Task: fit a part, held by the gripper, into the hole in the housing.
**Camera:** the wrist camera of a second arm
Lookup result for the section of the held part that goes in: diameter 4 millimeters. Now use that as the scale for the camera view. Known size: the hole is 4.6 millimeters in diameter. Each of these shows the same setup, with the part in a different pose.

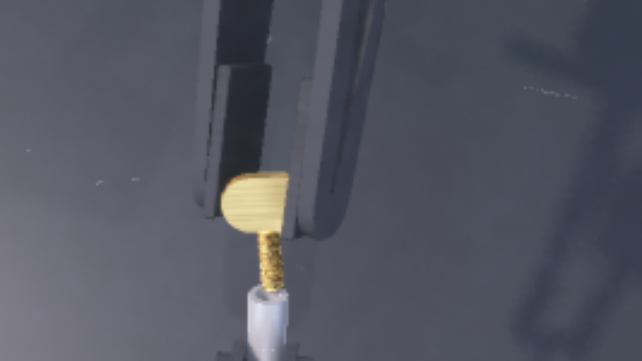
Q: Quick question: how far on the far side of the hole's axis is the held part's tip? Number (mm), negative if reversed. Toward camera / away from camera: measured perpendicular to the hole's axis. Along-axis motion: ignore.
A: 1.1
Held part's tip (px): (272, 286)
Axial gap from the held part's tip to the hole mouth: 1.1 mm

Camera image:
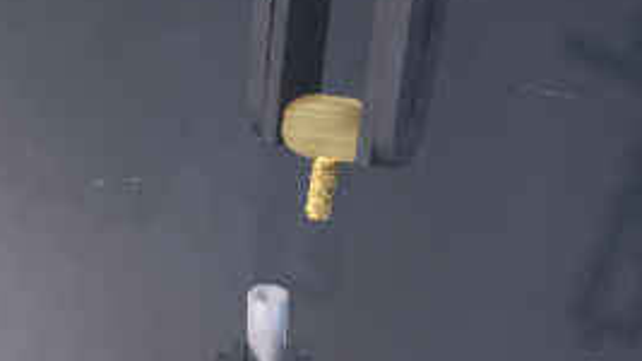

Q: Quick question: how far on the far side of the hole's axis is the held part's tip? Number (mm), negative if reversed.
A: -3.9
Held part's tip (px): (318, 212)
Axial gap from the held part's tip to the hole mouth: 18.4 mm

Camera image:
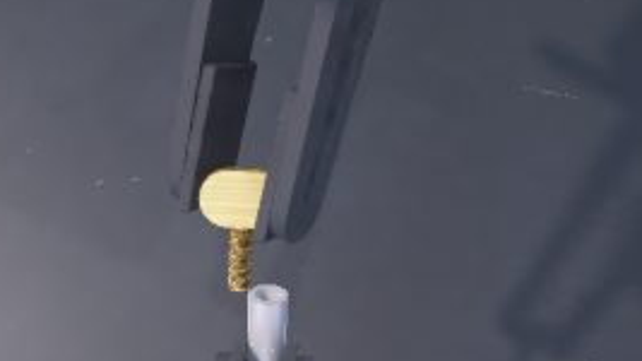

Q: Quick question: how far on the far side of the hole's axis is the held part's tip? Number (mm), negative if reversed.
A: 1.7
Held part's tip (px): (239, 287)
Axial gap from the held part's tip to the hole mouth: 0.3 mm

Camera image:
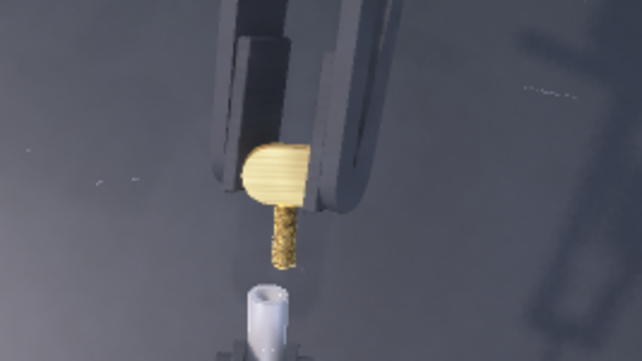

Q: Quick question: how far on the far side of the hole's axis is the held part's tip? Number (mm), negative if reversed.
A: 1.0
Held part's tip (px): (283, 263)
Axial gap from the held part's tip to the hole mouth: 5.8 mm

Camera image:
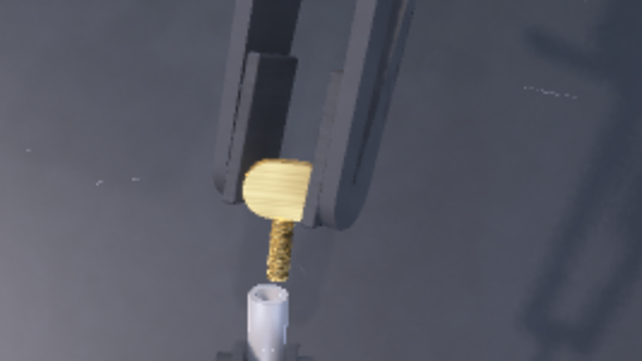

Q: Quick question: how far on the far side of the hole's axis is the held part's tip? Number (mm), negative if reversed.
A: 2.4
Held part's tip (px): (277, 277)
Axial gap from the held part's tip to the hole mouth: 2.3 mm

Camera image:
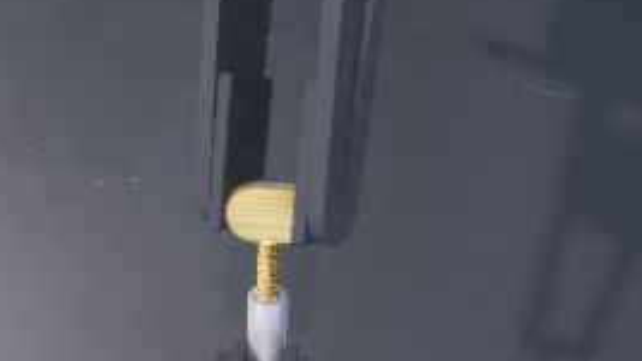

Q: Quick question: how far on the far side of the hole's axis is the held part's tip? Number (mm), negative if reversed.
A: -1.5
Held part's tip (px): (267, 295)
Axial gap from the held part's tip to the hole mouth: 0.6 mm

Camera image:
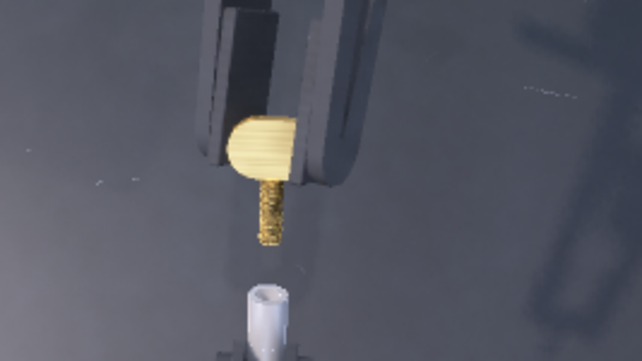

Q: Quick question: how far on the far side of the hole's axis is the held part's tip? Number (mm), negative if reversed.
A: 0.0
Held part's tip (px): (270, 241)
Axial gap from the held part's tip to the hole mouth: 10.8 mm

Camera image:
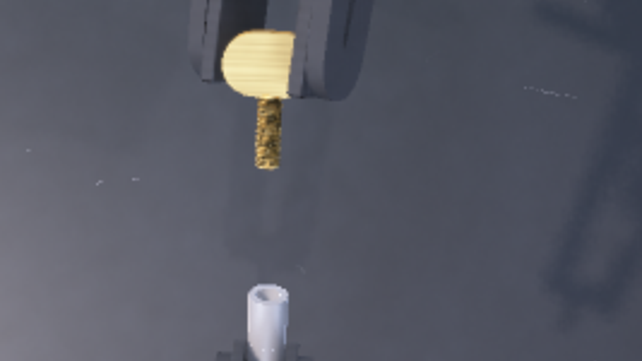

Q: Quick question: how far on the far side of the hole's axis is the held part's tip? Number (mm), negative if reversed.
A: -1.8
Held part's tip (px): (267, 165)
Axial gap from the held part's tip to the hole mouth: 25.5 mm
